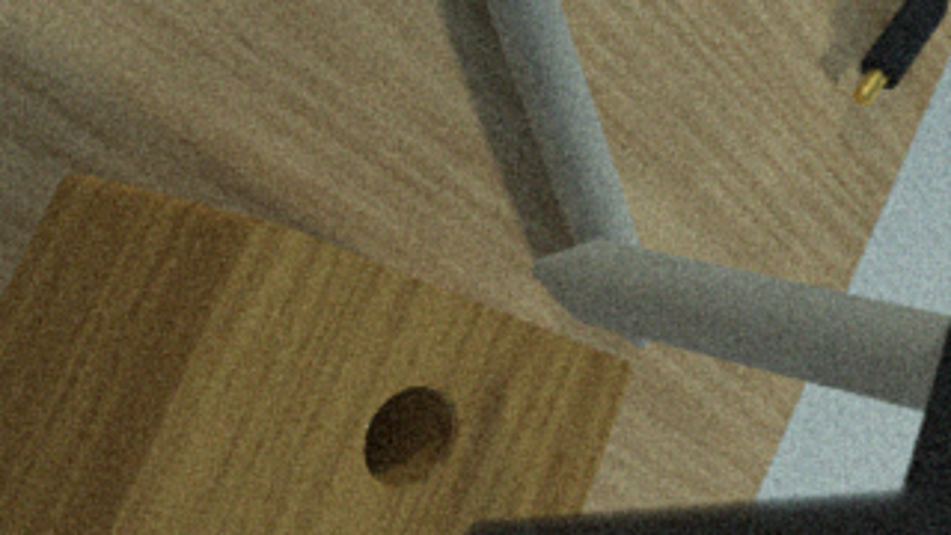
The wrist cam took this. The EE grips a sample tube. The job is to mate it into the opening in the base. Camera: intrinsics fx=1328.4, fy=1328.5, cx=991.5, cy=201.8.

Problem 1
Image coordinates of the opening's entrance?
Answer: (412, 437)

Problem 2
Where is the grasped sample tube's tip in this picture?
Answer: (540, 268)

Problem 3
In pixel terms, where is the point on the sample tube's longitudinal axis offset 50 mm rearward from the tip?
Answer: (798, 330)

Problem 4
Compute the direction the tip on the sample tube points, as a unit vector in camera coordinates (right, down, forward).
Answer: [-0.87, -0.15, 0.47]

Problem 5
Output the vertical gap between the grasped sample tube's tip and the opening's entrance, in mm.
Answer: 8.9 mm

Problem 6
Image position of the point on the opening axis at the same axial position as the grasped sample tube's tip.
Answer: (452, 451)

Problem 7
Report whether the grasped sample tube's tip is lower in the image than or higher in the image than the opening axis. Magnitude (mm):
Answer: higher, 29.8 mm

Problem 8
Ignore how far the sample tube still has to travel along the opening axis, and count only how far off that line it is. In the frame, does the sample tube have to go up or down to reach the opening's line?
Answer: It has to go down in the frame.

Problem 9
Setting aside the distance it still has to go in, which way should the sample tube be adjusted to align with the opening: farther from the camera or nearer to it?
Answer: Nearer

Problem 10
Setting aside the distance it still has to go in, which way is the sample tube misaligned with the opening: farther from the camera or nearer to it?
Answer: Farther
